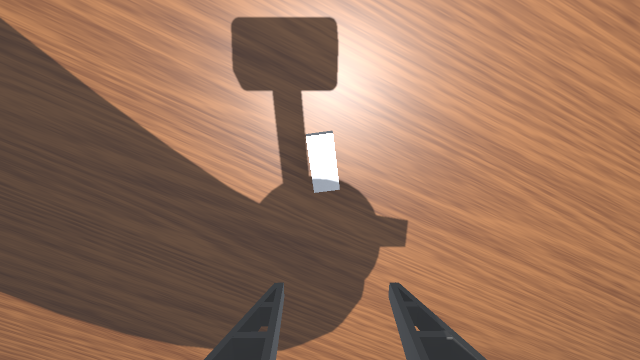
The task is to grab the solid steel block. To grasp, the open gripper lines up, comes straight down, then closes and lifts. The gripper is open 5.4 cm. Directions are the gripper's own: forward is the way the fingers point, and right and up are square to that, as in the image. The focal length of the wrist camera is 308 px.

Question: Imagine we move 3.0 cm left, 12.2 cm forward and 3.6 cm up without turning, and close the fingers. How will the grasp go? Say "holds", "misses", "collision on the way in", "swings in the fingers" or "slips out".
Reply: collision on the way in

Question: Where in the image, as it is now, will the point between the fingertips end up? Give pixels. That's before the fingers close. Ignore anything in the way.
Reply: (293, 160)
